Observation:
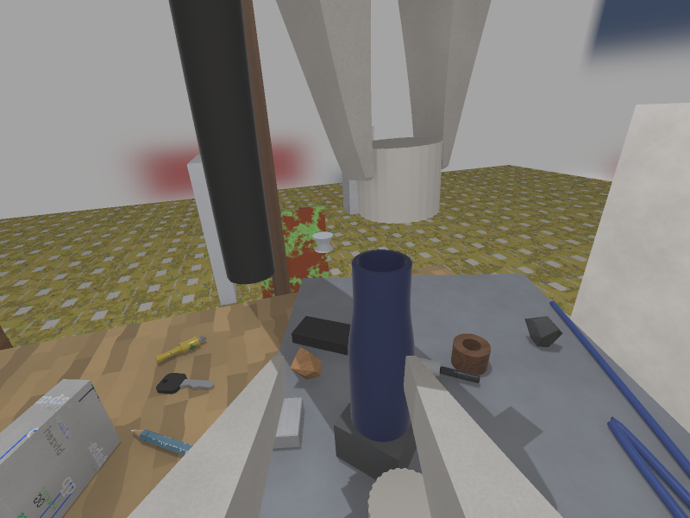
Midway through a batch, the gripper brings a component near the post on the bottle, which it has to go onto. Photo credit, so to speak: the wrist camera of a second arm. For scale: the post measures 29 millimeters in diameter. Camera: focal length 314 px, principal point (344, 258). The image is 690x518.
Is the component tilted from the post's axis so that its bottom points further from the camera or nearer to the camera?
further
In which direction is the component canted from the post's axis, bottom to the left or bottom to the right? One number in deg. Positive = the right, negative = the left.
2
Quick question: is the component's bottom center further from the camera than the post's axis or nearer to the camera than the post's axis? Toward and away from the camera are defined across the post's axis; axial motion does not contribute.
further
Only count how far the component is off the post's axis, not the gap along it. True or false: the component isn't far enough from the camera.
False
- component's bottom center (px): (398, 210)
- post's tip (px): (381, 260)
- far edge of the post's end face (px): (382, 249)
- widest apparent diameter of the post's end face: 58 px
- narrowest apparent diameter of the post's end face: 24 px
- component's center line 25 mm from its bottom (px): (397, 152)
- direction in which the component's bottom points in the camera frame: [0.08, 0.90, 0.44]
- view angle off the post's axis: 65°
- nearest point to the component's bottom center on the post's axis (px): (381, 212)
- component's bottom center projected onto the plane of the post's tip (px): (396, 258)
